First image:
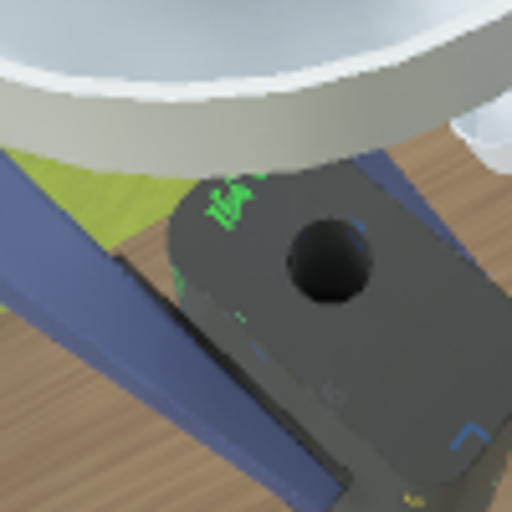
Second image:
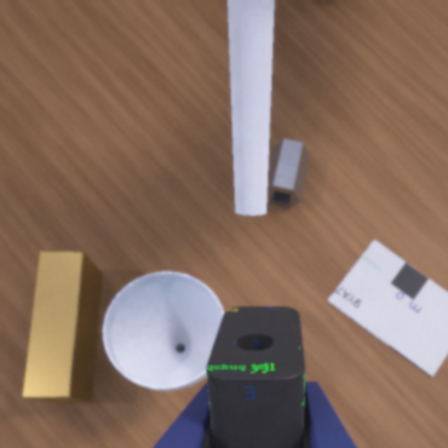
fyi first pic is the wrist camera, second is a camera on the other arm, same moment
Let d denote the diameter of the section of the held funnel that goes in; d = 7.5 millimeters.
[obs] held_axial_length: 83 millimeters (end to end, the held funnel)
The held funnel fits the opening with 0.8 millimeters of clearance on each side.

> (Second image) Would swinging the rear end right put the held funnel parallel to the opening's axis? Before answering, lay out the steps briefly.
Tip at (250, 212)
30 mm back along its center line: (251, 17)
If it were straight, that would be at (244, 18)
The difference has a component of 6.3 px right
At about 6.25 px/mm, that's 6.3 / 6.25 = 1.0 mm
Its rear end leans asin(1.0 / 30) = 2° that way, so its tip points left
Final answer: No

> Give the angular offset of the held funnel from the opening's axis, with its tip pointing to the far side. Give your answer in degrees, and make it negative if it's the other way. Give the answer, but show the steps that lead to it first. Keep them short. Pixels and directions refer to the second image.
If it were straight, the held funnel would be seen about 81° from end-on
It's seen about 79° from end-on
Its rear end leans 81 - 79 = 2° to the near side, so its tip points to the far side
Final answer: 2

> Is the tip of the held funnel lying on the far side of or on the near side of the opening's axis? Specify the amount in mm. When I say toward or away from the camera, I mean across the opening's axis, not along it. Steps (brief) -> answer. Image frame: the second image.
The second image: tip at (250, 212), opening at (255, 342)
The first image: tip at (298, 133), opening at (330, 261)
Let g be the gap along the axis, d the offset away from the second image's camera, and s the offset to the right in the second image
s ≈ 0.0 mm
In the second image it looks 25.3 mm out along the axis: 0.9 g + 0.44 d = 25.3
In the first image it looks -3.1 mm across the axis (right is positive): 0.81 d - 0.59 s = -3.1
Solving: g = 30.0 mm, d = -3.8 mm
Final answer: Near side, 3.8 mm

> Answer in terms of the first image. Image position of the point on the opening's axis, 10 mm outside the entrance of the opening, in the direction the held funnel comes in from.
(330, 230)

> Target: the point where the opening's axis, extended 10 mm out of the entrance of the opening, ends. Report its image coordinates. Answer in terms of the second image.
(253, 302)

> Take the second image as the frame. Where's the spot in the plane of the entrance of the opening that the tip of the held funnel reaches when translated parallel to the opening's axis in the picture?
(255, 349)

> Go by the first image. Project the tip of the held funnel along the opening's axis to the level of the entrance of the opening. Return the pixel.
(301, 238)
